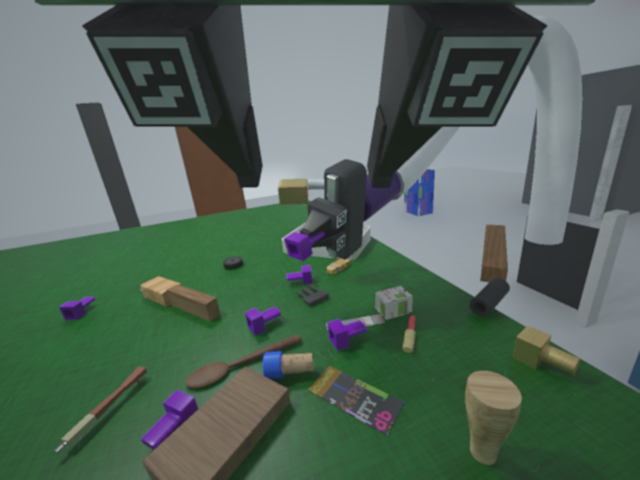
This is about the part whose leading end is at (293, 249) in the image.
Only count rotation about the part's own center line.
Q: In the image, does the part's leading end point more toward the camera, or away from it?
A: Toward
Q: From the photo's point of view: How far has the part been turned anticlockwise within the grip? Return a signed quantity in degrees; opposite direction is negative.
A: +12
